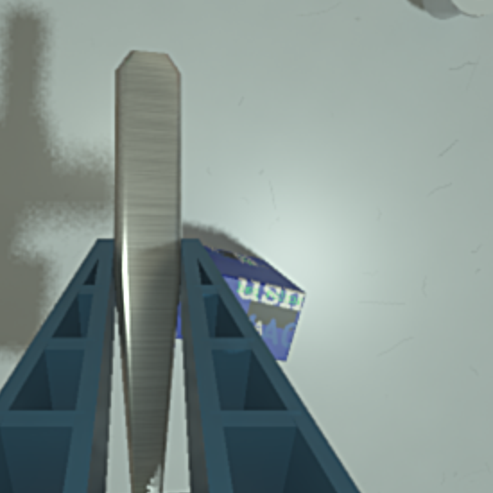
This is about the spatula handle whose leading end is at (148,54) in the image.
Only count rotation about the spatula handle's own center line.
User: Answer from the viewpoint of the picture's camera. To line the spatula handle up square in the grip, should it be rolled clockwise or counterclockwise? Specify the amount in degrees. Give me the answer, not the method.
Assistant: Counterclockwise, 14°
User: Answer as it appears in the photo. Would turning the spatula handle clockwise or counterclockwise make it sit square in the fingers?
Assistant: Counterclockwise
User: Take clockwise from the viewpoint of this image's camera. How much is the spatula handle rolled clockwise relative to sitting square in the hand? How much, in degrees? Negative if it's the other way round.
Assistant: 14
